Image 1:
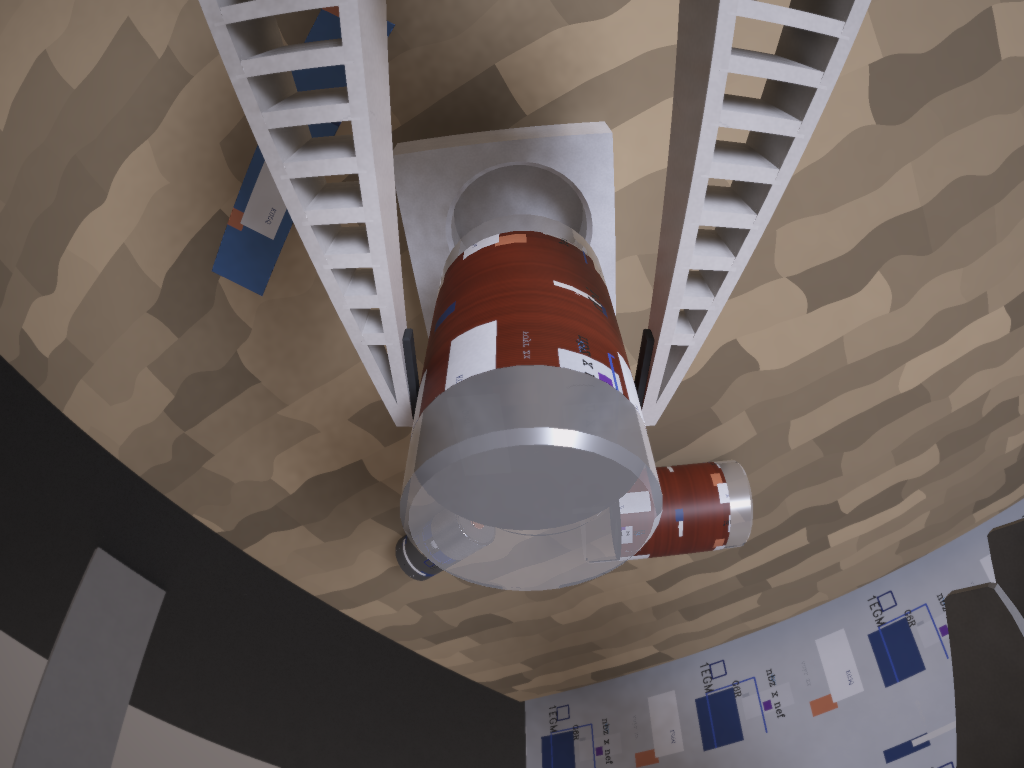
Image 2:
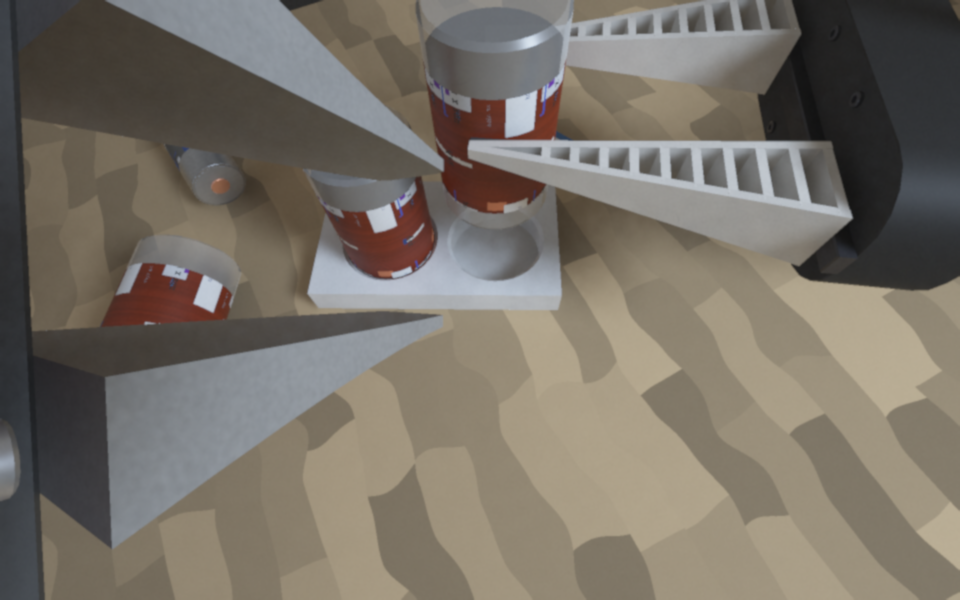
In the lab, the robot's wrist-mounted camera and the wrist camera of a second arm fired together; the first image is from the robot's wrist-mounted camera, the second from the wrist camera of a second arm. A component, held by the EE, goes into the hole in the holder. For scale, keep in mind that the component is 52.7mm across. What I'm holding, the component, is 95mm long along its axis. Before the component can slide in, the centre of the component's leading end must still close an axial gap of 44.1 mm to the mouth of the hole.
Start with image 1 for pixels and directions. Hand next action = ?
It's lined up and straight, so push it straight in.
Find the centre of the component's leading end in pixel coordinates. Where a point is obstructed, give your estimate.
[522, 286]
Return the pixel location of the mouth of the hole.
[519, 231]
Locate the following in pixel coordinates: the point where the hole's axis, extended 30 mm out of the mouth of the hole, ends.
[521, 266]
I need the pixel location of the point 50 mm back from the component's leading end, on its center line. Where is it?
[526, 384]
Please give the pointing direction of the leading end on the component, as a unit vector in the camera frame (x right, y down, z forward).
[-0.01, -0.63, 0.77]
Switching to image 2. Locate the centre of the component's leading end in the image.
[495, 189]
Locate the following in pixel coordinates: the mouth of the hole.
[495, 239]
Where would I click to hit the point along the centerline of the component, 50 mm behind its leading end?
[494, 109]
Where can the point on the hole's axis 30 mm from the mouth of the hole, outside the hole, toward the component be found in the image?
[495, 207]
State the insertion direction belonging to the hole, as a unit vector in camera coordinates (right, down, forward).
[0.03, 0.45, 0.89]
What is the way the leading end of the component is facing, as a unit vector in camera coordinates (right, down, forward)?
[0.03, 0.45, 0.89]
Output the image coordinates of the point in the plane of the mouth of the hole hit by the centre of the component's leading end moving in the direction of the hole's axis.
[495, 239]
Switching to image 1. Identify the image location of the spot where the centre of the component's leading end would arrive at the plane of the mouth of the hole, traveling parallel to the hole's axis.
[519, 231]
